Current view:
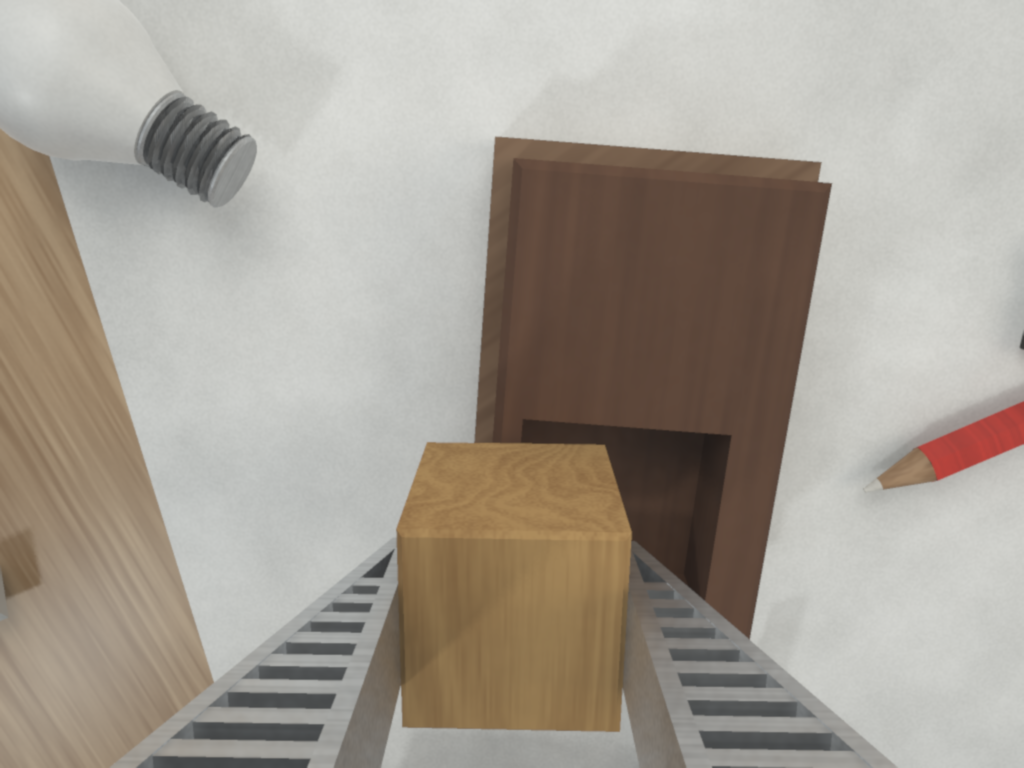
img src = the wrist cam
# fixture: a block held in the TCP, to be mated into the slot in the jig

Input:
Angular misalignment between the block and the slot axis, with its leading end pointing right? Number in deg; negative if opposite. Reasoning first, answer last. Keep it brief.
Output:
Leading end at (514, 522)
30 mm back along its center line: (512, 602)
If it were straight, that would be at (512, 602)
The difference has a component of 0.0 px right
At about 6.03 px/mm, that's 0.0 / 6.03 = 0.0 mm
Its back end leans asin(0.0 / 30) = 0° that way
So: 0
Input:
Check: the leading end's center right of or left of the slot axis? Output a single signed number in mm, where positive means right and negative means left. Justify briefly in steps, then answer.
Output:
Leading end at (514, 522), slot at (615, 522)
Gap along the axis ≈ 0.1 mm
Pushed straight in, it lands at (514, 522)
Its miss has a component of 100.2 px left
Scale that way ≈ 4.92 px/mm
Offset = 100.2 / 4.92 = 20.4 mm
So: -20.4
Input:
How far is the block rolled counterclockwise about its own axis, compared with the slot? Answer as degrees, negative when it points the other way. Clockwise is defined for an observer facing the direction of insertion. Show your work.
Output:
Across its leading end, its midline runs from (433, 521) to (595, 524)
Matched to the slot, that would run from (433, 516) to (595, 529)
So it's rolled about 4° counterclockwise
So: 4
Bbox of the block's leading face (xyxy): [432, 444, 599, 596]
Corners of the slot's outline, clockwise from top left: (522, 418), (731, 435), (702, 619), (507, 604)
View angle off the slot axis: 27°
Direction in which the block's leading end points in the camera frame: [0.02, -0.26, 0.97]
